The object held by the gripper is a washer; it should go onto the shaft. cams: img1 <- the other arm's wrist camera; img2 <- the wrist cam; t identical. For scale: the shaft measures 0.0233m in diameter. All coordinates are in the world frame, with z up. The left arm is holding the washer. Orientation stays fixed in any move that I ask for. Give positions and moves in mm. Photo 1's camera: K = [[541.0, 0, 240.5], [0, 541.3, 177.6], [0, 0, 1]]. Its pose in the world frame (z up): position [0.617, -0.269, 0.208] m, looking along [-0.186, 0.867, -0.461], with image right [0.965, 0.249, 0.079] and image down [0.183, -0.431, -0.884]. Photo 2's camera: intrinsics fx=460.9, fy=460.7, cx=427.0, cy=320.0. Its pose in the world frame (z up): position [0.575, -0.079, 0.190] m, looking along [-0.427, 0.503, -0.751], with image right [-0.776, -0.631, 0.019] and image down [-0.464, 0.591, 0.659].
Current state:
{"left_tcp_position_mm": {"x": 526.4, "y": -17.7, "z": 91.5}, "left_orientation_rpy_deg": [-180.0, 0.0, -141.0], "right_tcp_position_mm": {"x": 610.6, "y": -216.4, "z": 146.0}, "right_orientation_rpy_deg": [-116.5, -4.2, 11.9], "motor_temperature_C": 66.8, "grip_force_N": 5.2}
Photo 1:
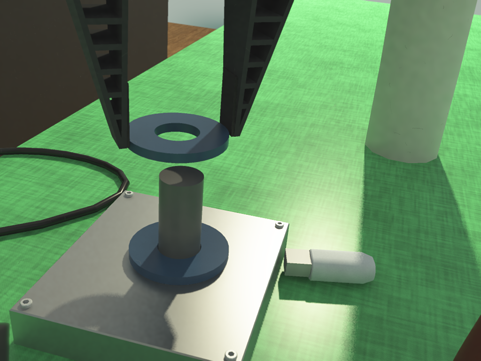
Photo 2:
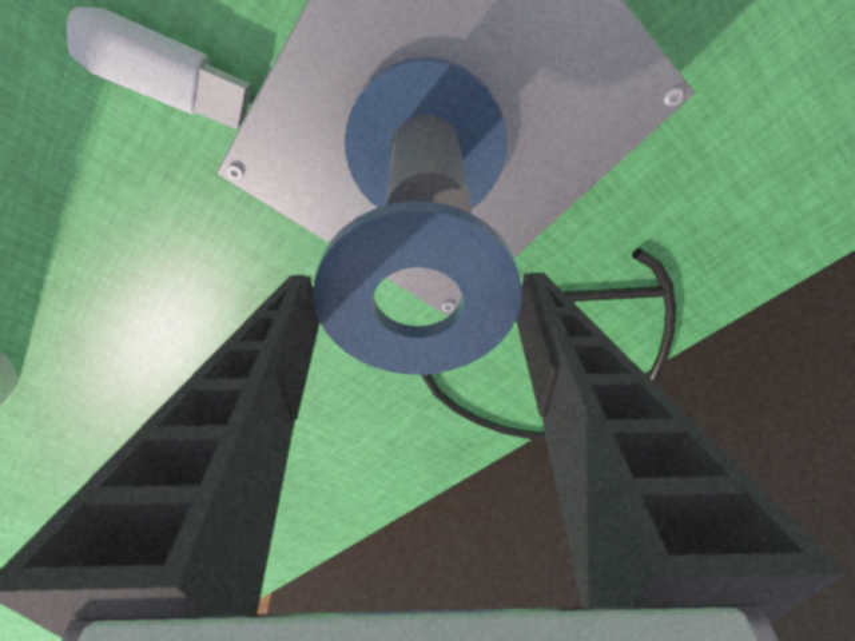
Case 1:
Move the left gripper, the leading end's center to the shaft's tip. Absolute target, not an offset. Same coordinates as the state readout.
{"x": 535.1, "y": -33.4, "z": 79.6}
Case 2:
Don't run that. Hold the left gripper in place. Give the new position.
{"x": 526.4, "y": -17.7, "z": 91.5}
